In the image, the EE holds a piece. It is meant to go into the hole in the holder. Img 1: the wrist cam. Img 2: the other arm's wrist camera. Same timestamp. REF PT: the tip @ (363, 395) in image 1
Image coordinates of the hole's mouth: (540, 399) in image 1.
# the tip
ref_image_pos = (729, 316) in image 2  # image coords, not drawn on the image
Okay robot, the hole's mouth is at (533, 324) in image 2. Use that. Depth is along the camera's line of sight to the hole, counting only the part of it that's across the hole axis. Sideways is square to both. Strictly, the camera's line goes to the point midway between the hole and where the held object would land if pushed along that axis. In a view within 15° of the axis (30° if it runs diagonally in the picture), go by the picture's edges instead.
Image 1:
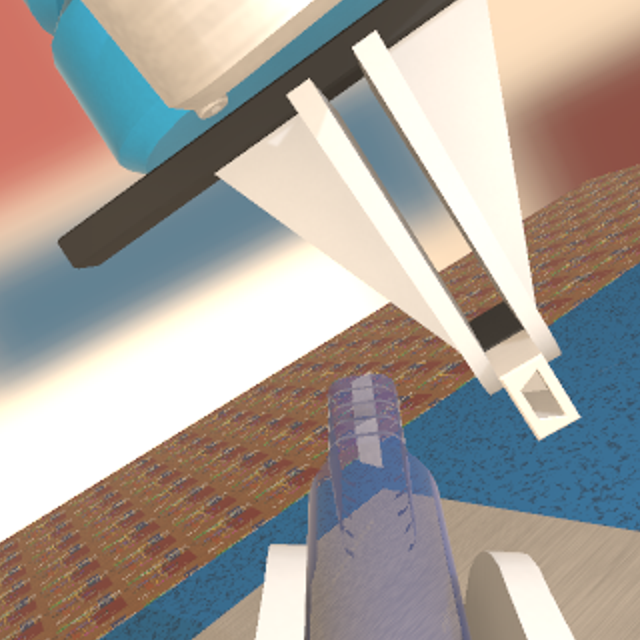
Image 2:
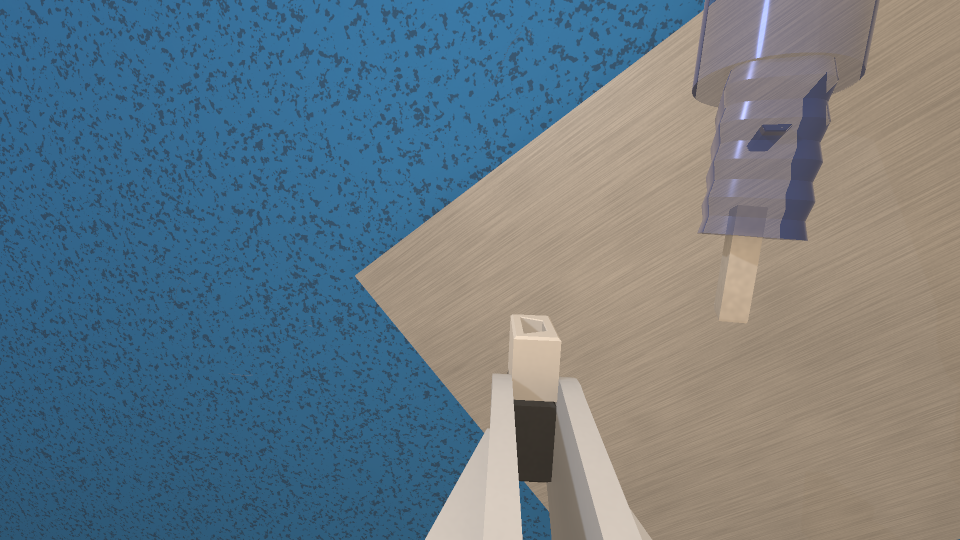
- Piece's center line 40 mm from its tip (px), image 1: (384, 618)
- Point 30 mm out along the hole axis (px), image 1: (617, 522)
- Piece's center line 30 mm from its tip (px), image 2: (779, 24)
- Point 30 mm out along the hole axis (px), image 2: (544, 130)
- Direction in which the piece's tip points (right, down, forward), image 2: [-0.08, 0.99, 0.13]
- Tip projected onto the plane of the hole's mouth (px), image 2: (720, 380)
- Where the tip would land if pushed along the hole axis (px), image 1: (360, 372)
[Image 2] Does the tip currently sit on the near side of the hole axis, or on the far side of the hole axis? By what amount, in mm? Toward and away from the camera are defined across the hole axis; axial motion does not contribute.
Near side, 11.5 mm
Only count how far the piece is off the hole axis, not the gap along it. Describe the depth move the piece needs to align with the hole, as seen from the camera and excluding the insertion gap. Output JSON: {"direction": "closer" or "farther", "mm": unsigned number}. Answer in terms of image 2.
{"direction": "farther", "mm": 11.5}
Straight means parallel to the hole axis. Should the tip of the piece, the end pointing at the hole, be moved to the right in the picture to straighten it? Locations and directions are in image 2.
Yes
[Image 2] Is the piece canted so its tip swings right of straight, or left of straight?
Left
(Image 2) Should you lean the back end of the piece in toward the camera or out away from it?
toward
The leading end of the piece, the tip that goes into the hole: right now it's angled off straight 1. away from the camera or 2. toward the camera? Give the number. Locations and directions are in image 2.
2
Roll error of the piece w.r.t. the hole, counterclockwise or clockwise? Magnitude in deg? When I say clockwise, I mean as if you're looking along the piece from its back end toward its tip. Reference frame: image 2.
Clockwise, 25°
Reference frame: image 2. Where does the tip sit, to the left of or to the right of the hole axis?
Right
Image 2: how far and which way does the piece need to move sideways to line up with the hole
24.0 mm left
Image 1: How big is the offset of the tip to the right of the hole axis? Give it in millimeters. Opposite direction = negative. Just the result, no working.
-22.4
